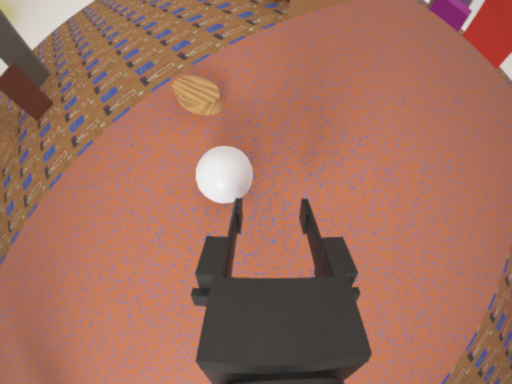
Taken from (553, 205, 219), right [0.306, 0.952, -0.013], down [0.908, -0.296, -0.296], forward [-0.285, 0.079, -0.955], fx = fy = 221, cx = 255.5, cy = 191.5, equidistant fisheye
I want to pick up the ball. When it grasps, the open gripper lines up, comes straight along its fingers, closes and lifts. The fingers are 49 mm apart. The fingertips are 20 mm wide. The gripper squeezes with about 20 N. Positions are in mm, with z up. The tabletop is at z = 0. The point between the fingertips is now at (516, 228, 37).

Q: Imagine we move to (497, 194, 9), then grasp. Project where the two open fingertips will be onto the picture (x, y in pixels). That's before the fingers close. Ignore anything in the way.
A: (206, 206) and (256, 207)

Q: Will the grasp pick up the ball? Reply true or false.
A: false
